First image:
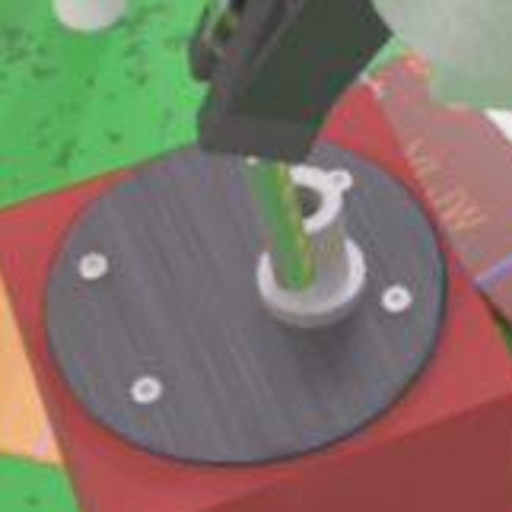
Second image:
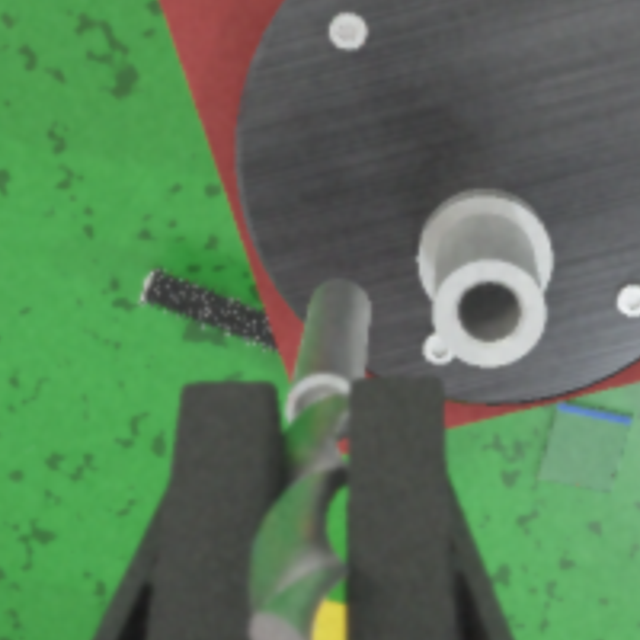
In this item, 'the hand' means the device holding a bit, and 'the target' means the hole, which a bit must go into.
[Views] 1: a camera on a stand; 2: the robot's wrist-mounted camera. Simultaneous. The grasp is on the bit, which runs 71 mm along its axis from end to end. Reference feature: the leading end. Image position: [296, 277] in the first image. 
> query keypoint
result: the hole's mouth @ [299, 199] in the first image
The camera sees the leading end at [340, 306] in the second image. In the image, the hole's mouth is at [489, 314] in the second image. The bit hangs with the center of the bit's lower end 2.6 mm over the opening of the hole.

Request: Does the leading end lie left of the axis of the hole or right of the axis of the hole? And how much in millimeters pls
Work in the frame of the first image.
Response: Left, 2.3 mm
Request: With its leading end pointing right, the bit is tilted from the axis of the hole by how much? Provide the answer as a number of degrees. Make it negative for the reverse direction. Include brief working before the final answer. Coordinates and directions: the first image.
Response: Leading end at [296, 277]
50 mm back along its center line: [234, 54]
If it were straight, that would be at [258, 61]
The difference has a component of 22.4 px left
At about 7.82 px/mm, that's 22.4 / 7.82 = 2.9 mm
Its tail end leans asin(2.9 / 50) = 3° that way, so its leading end points right
Answer: 3
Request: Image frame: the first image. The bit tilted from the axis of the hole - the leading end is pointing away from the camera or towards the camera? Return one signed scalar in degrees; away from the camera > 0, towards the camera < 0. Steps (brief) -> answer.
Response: If it were straight, the bit would be seen about 35° from end-on
It's seen about 37° from end-on
Its tail end leans 37 - 35 = 2° away from the camera, so its leading end points towards the camera
Answer: -2
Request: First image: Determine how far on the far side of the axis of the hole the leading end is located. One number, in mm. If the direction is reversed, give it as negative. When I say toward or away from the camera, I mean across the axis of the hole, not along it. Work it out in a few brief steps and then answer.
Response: The first image: leading end at [296, 277], hole at [299, 199]
The second image: leading end at [340, 306], hole at [489, 314]
Let g be the gap along the axis, d the offset away from the first image's camera, and s the offset to the right in the first image
s ≈ -2.3 mm
In the first image it looks -11.1 mm out along the axis: 0.6 g + 0.8 d = -11.1
In the second image it looks -15.6 mm across the axis (right is positive): 1.0 d - 0.05 s = -15.6
Solving: g = 2.5 mm, d = -15.7 mm
Answer: -15.7
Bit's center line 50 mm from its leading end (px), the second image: [310, 500]
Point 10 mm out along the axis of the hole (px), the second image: [491, 347]
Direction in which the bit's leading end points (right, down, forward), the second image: [-0.10, -0.33, 0.94]
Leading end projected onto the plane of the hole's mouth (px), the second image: [342, 298]
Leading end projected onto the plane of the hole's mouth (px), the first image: [297, 287]
